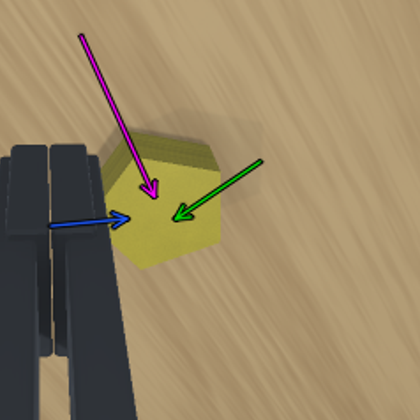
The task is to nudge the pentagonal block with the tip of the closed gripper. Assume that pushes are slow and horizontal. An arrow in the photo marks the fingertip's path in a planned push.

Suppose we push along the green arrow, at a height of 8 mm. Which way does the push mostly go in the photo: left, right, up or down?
left

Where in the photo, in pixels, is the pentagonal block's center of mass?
(156, 199)

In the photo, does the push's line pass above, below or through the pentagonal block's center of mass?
Below it

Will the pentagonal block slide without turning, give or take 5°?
No
